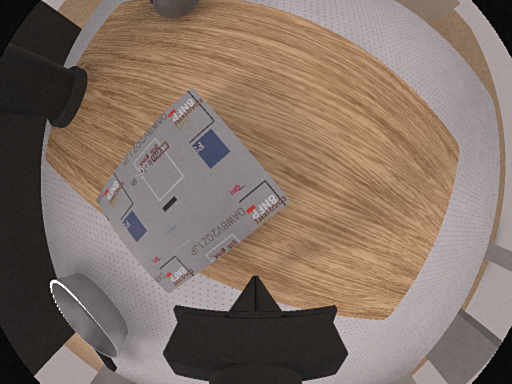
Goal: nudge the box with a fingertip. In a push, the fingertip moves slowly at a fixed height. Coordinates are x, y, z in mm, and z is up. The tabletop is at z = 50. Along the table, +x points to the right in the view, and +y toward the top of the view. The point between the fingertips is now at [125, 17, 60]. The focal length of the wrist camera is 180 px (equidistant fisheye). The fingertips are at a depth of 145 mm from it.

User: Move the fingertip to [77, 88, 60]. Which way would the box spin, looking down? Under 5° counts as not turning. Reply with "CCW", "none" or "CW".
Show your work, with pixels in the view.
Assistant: The push goes from [255, 280] to [194, 201].
In the view, it goes mostly up.
The center of mass is at [177, 198].
The push's line passes right of the center of mass.
Pushing up, right of the center of mass, turns it counterclockwise.
Answer: CCW
